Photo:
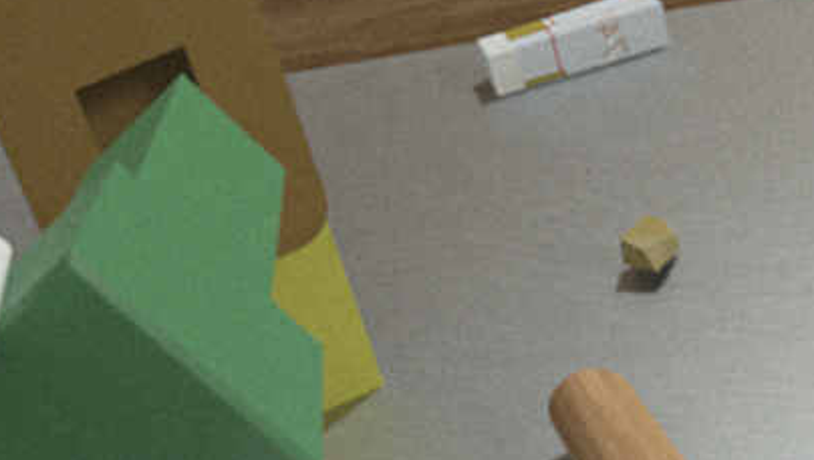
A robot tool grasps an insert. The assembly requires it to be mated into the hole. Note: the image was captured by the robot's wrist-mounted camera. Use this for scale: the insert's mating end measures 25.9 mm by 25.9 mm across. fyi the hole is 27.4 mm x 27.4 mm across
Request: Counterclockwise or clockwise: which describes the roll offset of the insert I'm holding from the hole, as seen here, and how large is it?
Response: Counterclockwise, 26.9°.
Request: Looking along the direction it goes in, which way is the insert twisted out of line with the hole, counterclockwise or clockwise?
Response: It's twisted 26.9° counterclockwise out of line.
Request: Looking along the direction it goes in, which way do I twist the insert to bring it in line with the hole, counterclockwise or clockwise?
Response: Twist it 26.9° clockwise.
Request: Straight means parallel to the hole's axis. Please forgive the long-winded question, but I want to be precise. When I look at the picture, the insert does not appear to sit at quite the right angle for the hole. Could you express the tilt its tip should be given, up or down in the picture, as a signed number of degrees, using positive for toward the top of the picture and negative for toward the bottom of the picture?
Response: -9.7°
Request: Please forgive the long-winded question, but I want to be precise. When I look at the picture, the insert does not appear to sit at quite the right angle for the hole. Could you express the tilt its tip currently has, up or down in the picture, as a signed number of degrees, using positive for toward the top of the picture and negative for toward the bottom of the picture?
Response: +9.7°
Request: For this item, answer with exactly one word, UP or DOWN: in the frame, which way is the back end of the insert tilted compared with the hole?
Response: DOWN
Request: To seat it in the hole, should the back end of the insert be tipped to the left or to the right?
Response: right
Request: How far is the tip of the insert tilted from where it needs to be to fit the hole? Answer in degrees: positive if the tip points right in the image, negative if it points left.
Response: +18.2°
